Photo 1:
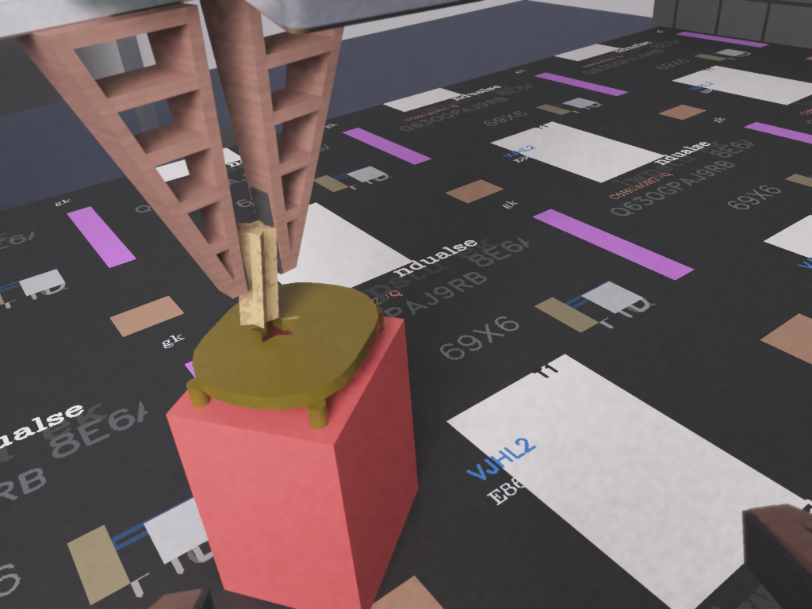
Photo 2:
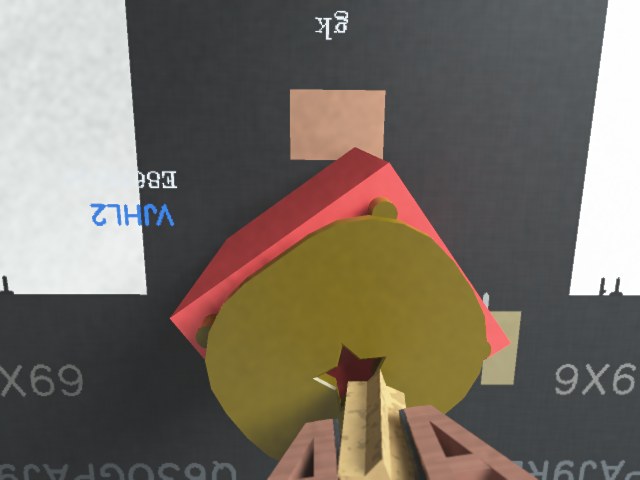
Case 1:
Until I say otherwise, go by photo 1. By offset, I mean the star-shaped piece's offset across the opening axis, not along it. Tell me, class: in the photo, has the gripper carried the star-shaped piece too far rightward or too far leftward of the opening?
It has carried it too far leftward.
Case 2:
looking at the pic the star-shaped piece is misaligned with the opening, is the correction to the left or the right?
to the right
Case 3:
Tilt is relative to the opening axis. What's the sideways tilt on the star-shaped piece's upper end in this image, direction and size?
Right, 8°
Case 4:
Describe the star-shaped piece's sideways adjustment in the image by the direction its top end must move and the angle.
Left, 8°
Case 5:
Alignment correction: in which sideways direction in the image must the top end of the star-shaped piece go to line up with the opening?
Left
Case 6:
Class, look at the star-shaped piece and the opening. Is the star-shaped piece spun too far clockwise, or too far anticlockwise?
clockwise
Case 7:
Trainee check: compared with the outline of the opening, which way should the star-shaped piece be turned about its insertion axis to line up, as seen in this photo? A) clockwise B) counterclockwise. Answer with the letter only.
B
